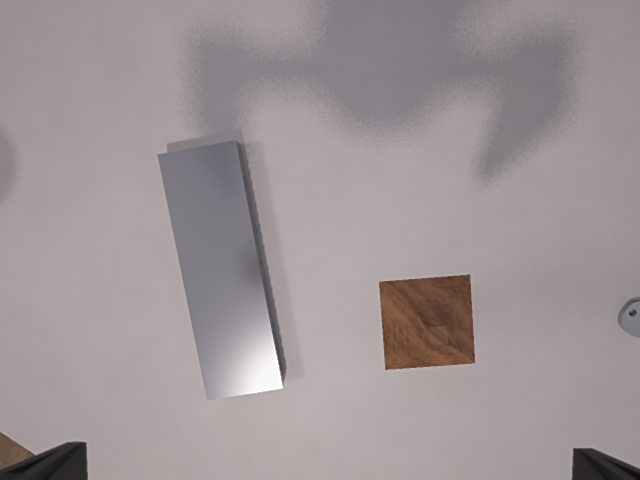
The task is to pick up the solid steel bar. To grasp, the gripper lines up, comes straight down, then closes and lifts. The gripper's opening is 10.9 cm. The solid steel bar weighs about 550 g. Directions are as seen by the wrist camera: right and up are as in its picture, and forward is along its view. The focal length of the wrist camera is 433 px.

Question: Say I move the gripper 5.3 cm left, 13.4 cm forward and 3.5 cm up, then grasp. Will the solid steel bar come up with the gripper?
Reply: Yes

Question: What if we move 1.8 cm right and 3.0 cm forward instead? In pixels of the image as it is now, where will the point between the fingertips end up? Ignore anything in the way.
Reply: [387, 414]
